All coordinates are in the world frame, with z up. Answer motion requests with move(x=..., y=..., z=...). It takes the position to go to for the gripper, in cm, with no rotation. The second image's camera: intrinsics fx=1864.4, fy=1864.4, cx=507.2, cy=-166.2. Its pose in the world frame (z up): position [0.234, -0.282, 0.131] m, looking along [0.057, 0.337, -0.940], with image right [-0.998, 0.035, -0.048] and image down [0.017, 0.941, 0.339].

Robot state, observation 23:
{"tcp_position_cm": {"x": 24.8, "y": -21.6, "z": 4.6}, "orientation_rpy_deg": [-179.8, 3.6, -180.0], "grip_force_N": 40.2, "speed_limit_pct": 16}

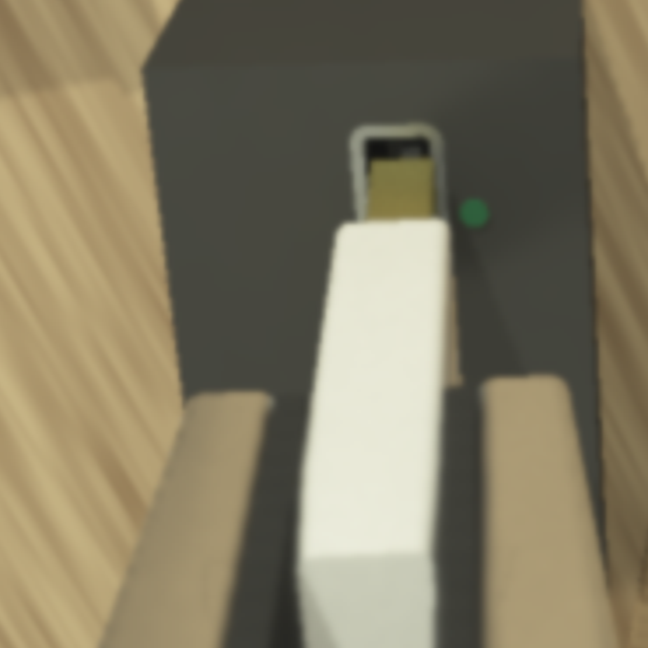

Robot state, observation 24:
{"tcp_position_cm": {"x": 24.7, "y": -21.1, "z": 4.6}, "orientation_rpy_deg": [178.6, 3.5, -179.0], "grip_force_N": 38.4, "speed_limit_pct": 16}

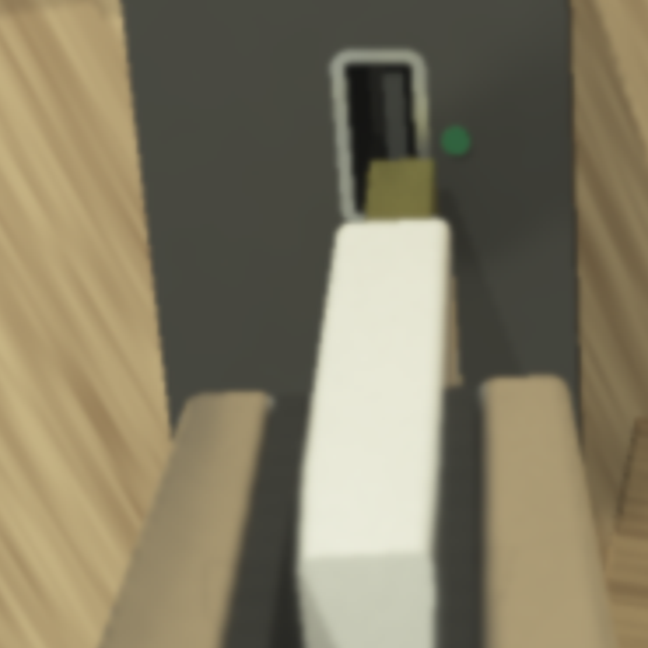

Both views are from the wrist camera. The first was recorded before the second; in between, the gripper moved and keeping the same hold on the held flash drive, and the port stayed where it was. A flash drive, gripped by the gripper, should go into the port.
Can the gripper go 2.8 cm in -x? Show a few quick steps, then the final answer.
Now at {"x": 24.7, "y": -21.1, "z": 4.6}
Move by {"x": -2.8, "y": 0.0, "z": 0.0}
x: 24.7 - 2.8 = 21.9
y: -21.1 + 0.0 = -21.1
z: 4.6 + 0.0 = 4.6
Answer: move(x=21.9, y=-21.1, z=4.6)
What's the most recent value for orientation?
[178.6, 3.5, -179.0]
